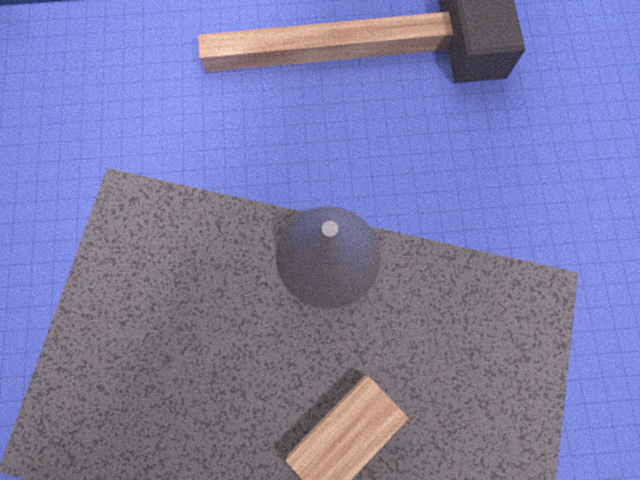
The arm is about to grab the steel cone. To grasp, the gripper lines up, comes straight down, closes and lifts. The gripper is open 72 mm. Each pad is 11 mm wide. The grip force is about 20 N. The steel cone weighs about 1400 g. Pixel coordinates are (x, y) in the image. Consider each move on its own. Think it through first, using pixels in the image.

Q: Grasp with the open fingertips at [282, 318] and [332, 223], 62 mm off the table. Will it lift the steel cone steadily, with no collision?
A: Way in: a finger hits the steel cone at [336, 220].
Answer: No

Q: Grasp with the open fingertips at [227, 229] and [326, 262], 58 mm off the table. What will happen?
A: Way in: a finger hits the steel cone at [329, 251].
Answer: A finger hits the steel cone on the way in.
